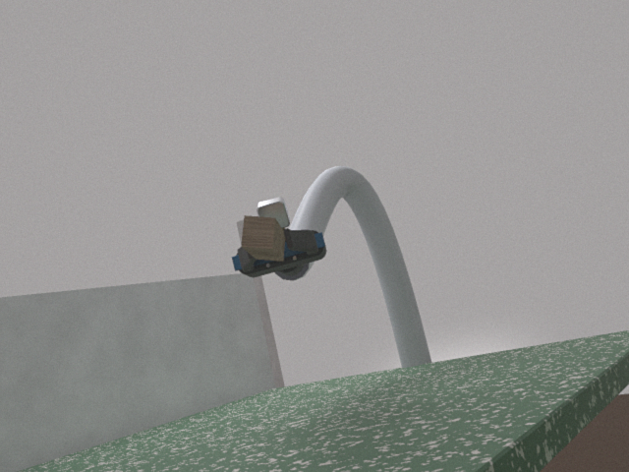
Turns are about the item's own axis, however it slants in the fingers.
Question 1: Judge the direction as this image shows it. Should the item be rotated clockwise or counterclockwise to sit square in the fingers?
counterclockwise

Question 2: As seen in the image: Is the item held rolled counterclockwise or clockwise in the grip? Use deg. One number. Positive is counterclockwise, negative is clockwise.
-19.7

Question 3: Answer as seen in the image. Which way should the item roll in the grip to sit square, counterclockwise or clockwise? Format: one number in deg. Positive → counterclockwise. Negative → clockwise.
+19.7

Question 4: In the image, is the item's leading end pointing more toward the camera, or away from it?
toward

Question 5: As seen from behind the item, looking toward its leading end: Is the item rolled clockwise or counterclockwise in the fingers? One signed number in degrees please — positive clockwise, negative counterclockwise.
-19.7
